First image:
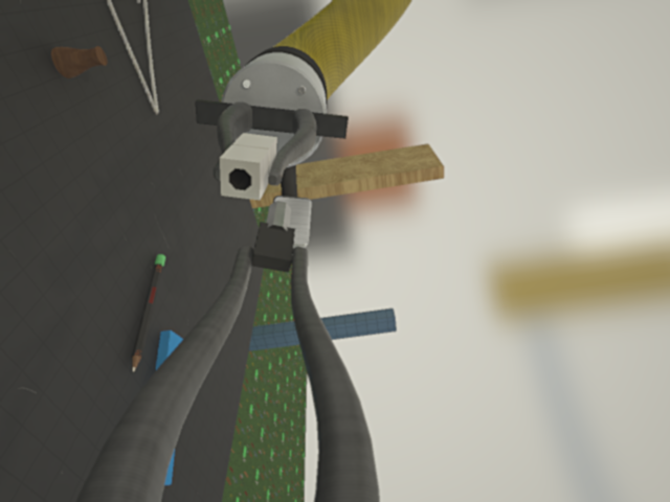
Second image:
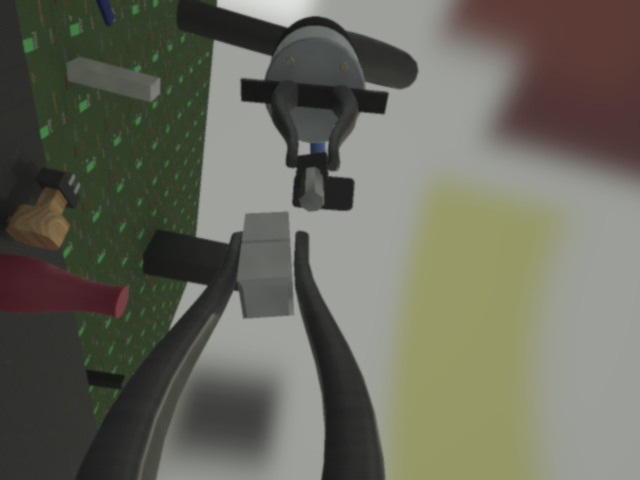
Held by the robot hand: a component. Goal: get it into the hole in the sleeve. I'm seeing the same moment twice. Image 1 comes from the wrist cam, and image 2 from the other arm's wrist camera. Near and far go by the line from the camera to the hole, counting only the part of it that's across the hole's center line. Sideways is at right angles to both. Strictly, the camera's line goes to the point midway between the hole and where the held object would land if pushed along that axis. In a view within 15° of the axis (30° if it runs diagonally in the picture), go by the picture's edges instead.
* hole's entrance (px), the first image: (240, 179)
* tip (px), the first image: (280, 210)
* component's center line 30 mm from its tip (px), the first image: (273, 250)
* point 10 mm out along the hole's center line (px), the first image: (233, 189)
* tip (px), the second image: (311, 201)
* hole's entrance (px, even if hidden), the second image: (268, 230)
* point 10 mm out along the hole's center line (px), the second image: (268, 216)
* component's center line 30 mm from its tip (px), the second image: (312, 166)
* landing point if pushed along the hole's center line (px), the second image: (312, 203)
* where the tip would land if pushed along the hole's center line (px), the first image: (280, 208)
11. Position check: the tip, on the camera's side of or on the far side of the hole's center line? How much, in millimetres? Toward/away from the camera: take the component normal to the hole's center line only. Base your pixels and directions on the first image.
far side, 3.0 mm
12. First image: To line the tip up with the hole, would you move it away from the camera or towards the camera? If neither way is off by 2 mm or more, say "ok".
towards
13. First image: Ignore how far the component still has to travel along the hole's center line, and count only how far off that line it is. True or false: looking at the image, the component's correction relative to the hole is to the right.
False
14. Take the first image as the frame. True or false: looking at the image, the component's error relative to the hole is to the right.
True
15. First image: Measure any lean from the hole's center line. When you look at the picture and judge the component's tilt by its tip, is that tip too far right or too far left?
The tip is too far left.
